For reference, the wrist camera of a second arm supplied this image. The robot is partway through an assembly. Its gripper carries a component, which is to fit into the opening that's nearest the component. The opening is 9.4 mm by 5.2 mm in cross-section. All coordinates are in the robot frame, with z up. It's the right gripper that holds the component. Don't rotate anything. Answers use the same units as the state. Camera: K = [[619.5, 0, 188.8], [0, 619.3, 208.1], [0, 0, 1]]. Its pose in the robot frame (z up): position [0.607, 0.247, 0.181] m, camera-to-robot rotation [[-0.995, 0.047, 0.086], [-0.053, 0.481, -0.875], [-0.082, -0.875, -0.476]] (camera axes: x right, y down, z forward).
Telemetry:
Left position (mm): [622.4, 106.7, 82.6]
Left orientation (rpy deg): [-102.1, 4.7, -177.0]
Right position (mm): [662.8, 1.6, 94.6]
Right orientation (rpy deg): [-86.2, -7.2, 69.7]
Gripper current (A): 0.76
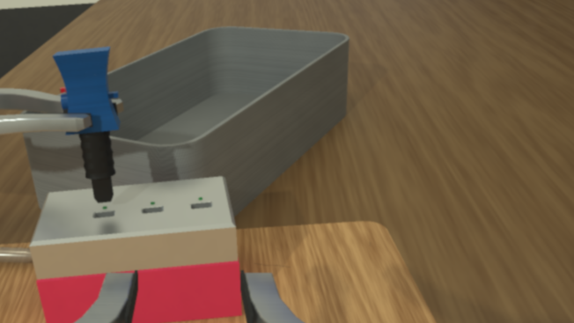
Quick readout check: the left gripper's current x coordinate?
622.4 mm
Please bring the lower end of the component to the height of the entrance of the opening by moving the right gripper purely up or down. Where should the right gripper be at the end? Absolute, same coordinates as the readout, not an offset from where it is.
[662.8, 1.6, 88.8]
